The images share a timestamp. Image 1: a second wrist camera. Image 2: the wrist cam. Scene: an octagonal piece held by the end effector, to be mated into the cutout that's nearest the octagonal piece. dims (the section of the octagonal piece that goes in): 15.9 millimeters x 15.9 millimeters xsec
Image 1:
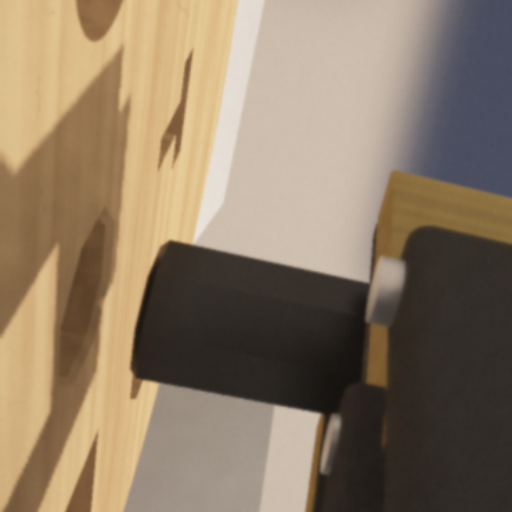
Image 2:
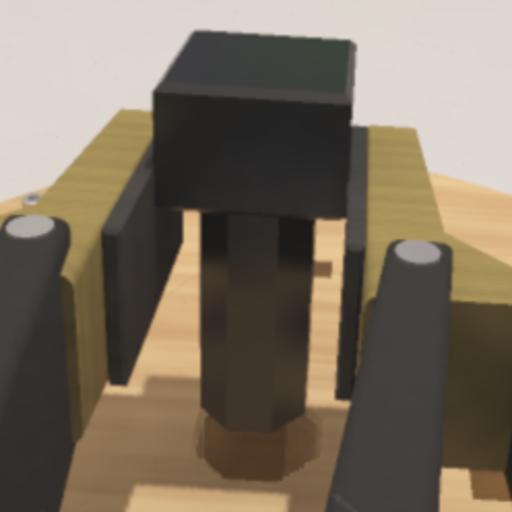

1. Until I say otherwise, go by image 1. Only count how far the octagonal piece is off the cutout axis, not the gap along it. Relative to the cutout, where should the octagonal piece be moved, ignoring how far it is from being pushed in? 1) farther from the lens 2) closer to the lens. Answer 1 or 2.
1
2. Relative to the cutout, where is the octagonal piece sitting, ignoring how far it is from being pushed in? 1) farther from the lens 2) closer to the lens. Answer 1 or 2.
2
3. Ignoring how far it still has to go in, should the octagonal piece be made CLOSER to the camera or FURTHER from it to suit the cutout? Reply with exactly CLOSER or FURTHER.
FURTHER
